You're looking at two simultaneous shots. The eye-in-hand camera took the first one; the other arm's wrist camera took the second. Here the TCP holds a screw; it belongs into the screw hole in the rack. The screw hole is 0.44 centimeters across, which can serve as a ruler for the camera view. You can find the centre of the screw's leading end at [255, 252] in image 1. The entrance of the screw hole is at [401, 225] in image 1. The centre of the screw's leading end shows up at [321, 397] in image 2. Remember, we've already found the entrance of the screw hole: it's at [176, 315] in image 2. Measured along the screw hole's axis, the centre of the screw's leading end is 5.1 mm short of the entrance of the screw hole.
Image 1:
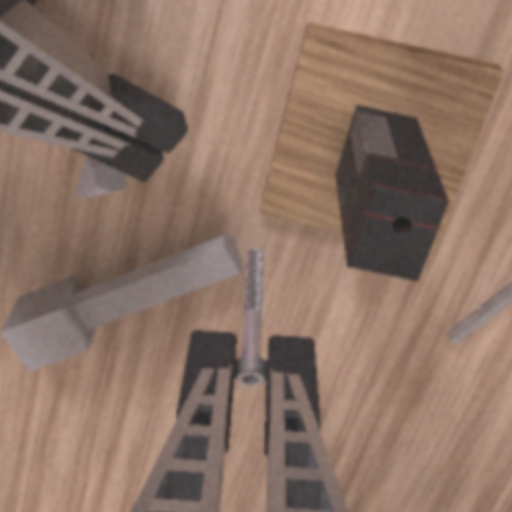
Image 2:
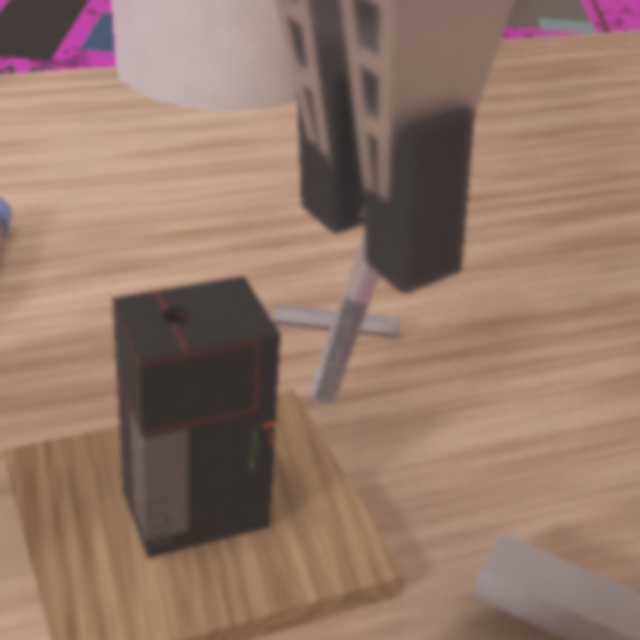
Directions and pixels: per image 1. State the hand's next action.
Tilt the screw's tail end 16° to the near side, pivoting on its leading end. Move the screw 33.6 mm right and 0.9 mm to the near side. Then slide it straight in.
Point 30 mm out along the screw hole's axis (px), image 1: [424, 312]
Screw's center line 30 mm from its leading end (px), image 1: [250, 374]
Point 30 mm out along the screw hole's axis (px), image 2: [174, 146]
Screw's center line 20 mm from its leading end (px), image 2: [365, 272]
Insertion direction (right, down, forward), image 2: [-0.08, 0.80, 0.59]
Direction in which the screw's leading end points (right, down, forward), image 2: [-0.30, 0.85, 0.43]
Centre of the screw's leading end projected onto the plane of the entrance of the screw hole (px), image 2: [319, 424]
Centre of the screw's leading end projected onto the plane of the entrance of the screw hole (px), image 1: [256, 240]

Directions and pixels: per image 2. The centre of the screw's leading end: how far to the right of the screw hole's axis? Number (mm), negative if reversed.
22.0

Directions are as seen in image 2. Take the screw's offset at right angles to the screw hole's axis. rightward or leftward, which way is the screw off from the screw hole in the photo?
rightward
